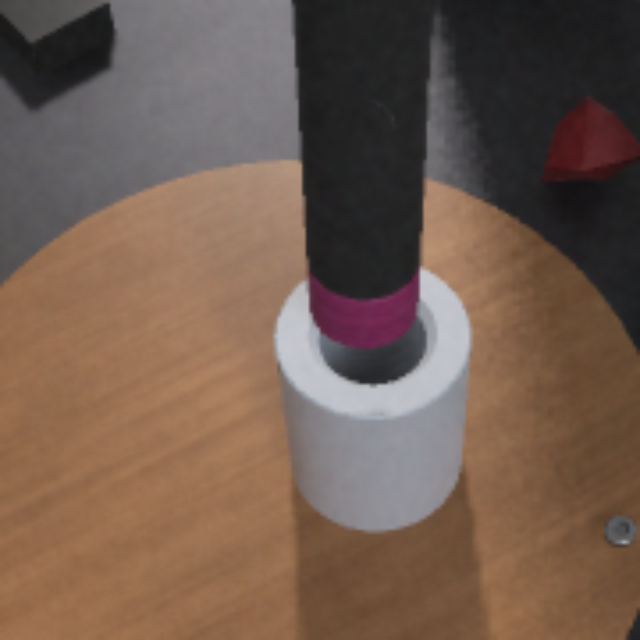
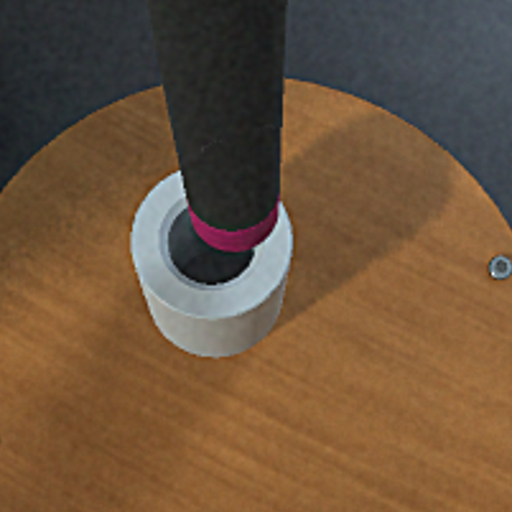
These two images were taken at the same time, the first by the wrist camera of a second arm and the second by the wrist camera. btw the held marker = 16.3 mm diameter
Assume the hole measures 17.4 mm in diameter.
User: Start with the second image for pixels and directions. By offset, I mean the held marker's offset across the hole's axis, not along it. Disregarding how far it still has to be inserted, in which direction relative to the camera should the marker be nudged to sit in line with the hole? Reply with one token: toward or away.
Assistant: toward
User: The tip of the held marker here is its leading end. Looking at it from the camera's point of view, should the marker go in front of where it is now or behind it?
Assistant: front
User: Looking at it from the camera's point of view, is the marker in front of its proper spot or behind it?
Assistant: behind
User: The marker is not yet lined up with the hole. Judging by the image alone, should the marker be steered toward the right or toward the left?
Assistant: Toward the left
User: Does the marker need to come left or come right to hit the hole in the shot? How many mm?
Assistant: Left, 4 mm
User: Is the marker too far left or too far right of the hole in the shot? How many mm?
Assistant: Right, 4 mm
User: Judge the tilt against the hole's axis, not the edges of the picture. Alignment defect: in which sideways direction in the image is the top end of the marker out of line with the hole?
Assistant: Left
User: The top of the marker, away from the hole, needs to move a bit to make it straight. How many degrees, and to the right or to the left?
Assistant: 2° to the right
